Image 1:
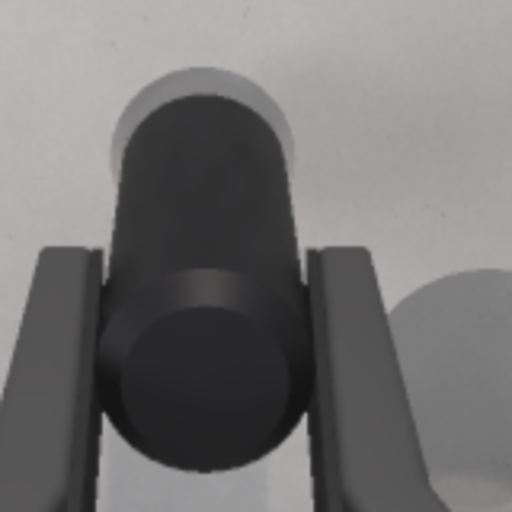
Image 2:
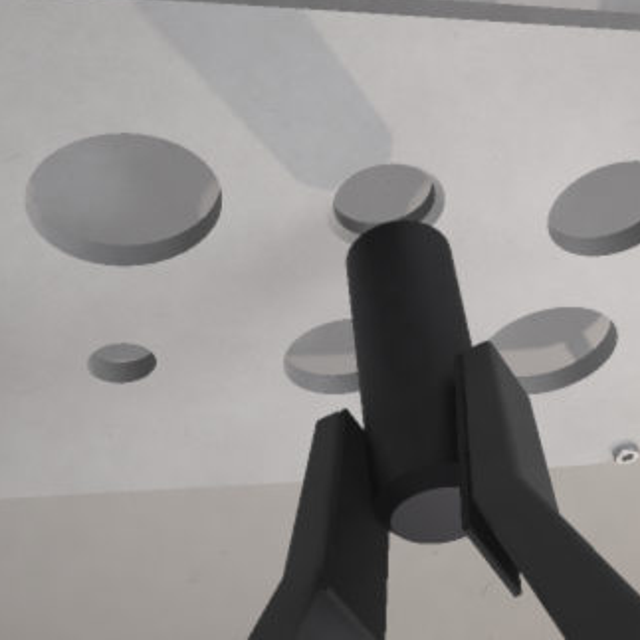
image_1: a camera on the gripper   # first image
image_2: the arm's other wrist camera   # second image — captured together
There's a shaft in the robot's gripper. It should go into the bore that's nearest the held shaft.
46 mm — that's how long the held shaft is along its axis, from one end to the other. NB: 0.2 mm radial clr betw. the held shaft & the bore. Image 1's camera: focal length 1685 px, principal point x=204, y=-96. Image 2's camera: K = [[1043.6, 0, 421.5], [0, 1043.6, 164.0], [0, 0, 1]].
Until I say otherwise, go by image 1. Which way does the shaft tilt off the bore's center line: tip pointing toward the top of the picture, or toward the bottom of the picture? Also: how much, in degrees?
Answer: up, 5°
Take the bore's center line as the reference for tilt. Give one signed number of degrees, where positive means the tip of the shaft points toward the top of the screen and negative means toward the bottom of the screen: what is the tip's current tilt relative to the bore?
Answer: 5
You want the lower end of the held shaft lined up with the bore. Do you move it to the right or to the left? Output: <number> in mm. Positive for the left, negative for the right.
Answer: 0.1
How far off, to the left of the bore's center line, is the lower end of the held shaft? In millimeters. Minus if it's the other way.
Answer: -0.1
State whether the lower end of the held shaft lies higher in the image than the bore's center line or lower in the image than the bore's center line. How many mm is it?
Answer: higher, 1.3 mm
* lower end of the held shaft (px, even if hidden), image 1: x=203, y=166
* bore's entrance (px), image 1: x=202, y=158
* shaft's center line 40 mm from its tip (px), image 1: x=204, y=346
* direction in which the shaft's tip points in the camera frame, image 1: [0.00, -0.19, 0.98]
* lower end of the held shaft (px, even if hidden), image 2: x=397, y=250
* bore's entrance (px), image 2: x=385, y=207
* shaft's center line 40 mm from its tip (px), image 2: x=433, y=472
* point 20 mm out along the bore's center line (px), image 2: x=406, y=305
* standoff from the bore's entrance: 8.2 mm
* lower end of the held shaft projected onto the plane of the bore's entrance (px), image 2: x=389, y=212
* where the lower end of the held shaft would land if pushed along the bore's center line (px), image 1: x=203, y=146
